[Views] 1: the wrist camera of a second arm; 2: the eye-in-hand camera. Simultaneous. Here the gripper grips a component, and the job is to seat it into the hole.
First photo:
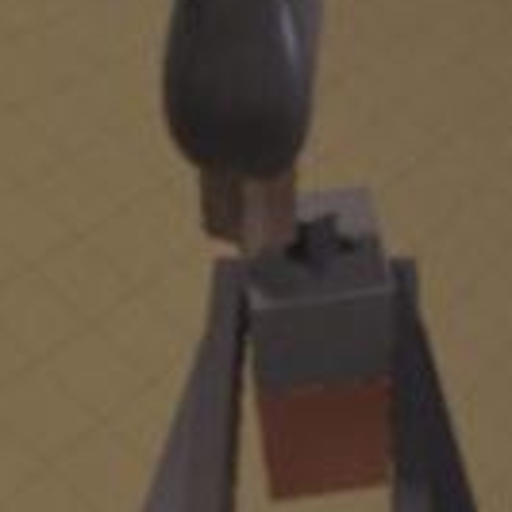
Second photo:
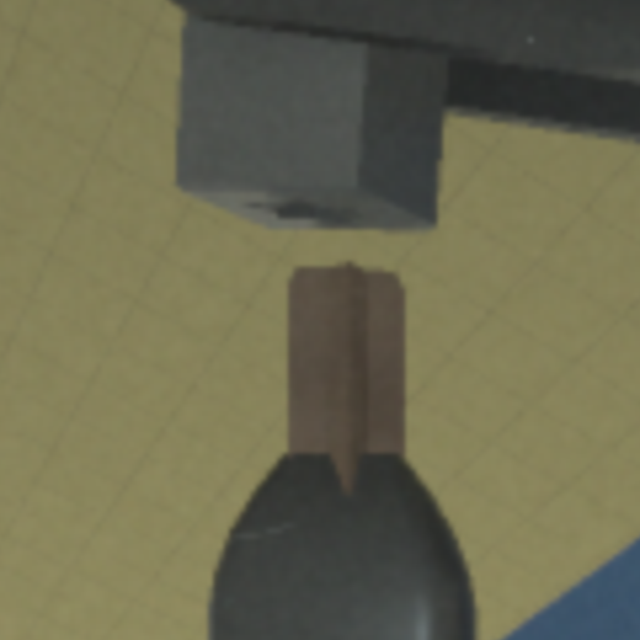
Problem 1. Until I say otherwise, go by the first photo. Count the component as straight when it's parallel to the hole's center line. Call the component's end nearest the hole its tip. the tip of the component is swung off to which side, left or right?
left
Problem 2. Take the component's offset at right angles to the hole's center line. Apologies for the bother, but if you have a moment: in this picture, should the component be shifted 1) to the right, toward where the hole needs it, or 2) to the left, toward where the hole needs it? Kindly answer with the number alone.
1
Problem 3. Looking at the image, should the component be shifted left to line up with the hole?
No
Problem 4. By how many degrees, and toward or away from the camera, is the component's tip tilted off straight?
5.2 degrees, away from the camera.
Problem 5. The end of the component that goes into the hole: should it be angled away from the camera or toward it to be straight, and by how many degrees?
Toward the camera, 5.2°
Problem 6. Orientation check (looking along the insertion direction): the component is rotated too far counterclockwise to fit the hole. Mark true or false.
False
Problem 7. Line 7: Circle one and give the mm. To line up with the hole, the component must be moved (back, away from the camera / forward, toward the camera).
Back, away from the camera, 0.8 mm
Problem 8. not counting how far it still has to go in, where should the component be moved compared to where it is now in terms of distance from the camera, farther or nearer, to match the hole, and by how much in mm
farther, 0.8 mm
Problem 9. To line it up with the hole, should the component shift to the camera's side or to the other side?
the other side
